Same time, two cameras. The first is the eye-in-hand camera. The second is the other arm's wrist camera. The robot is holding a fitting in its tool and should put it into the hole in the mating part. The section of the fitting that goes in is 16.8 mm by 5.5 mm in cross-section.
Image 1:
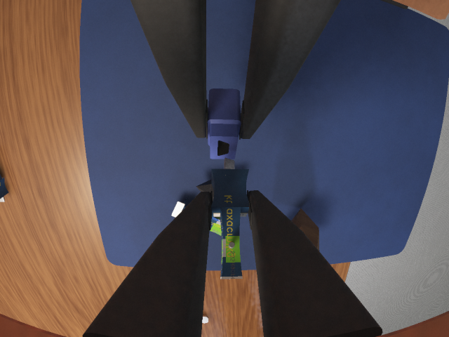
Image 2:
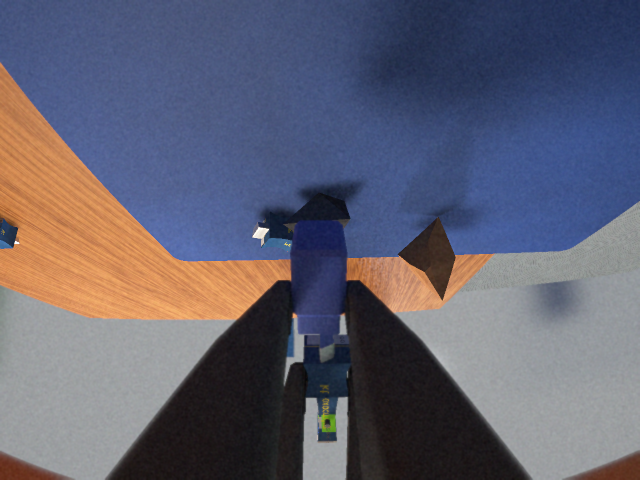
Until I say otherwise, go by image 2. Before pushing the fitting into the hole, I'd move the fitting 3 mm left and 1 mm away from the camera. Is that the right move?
Yes. It's already straight, so go ahead.
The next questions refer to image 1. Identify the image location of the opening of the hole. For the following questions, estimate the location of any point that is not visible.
(223, 148)
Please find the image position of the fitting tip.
(228, 164)
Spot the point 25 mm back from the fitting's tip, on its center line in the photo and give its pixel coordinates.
(229, 211)
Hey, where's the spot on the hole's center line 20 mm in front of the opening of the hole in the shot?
(222, 183)
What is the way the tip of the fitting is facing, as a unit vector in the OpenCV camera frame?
[-0.01, -0.92, 0.40]
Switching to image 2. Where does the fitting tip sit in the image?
(326, 335)
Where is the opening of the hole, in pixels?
(318, 313)
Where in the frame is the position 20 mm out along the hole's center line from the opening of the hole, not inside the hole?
(318, 353)
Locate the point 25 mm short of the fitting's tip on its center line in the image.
(326, 381)
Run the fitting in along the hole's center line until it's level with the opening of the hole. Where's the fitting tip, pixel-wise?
(326, 314)
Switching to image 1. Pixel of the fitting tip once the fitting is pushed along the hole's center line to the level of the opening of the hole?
(228, 148)
